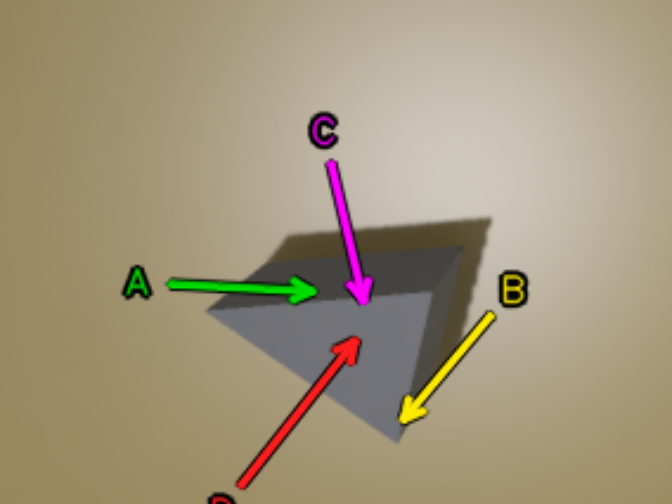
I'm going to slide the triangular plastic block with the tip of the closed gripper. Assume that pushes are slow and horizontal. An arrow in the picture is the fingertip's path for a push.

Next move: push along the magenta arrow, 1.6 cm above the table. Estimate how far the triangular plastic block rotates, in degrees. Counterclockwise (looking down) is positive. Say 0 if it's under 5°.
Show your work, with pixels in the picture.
The push goes from (331, 163) to (363, 300).
In the picture, it goes mostly down.
The center of mass is at (368, 323).
The push's line passes through the center of mass.
Pushing down, through the center of mass, slides it with almost no turn.
Answer: 0
